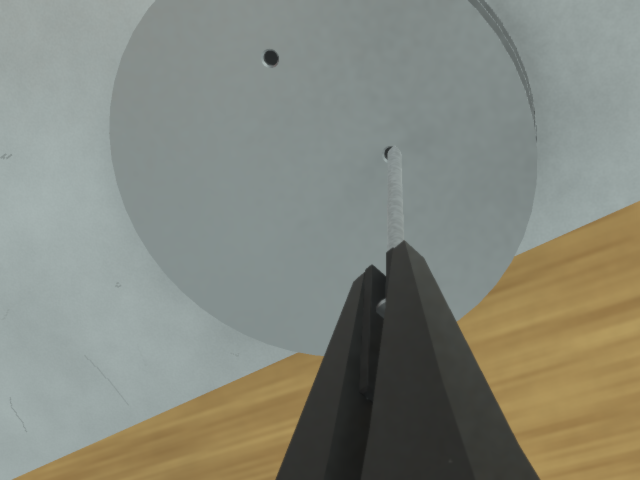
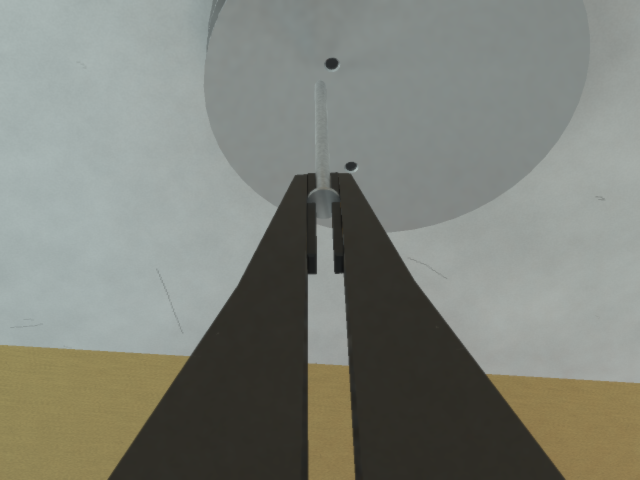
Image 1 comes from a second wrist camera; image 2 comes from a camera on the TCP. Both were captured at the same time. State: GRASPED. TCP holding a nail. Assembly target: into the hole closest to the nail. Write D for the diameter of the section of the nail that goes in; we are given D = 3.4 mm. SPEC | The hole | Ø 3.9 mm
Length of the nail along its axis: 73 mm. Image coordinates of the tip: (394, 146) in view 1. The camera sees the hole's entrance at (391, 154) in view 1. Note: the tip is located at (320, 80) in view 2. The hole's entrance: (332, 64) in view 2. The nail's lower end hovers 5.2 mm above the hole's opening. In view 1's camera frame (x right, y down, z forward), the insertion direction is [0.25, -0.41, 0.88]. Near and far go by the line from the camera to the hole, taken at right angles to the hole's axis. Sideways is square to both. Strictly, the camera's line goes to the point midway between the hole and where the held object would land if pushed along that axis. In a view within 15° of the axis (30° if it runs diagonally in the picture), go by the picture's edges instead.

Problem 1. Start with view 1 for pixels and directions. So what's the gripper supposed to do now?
Tilt the nail's tail end 11 degrees to the left, pivoting on its tip. Move the nail 4.4 mm further from the camera. Then slide it straight in.
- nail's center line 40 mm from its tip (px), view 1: (395, 223)
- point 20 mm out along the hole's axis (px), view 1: (377, 180)
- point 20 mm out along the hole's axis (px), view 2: (337, 101)
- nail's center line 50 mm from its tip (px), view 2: (322, 156)
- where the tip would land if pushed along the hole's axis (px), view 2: (319, 70)
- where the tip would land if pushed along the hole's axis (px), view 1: (397, 140)
